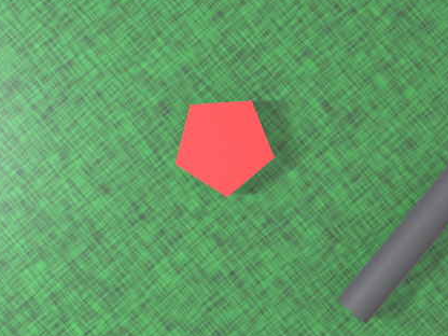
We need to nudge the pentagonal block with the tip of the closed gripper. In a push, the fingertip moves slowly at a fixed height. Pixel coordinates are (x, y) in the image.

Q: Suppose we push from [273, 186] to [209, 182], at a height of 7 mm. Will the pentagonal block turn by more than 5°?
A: Yes.
